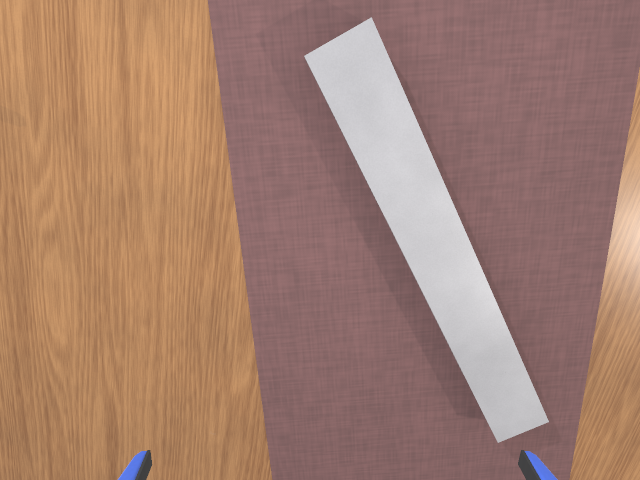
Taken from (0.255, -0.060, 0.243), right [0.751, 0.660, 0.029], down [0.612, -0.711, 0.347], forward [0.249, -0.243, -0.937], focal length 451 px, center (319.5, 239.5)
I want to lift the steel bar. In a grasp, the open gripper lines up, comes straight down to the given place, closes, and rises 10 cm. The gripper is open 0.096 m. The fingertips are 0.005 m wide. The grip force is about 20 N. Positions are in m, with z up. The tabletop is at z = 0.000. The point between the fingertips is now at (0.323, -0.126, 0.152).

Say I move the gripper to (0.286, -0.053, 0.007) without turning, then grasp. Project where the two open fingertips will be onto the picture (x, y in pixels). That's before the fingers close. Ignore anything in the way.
(266, 101) and (456, 106)

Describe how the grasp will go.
It swings in the fingers, since they grip too far from its center of mass.
